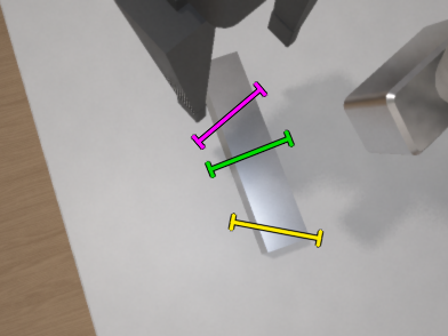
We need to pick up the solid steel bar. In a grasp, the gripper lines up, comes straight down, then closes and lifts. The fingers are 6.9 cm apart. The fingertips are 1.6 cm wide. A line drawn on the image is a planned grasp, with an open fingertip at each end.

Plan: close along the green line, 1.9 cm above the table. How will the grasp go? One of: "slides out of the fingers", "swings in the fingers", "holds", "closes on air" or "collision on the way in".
holds
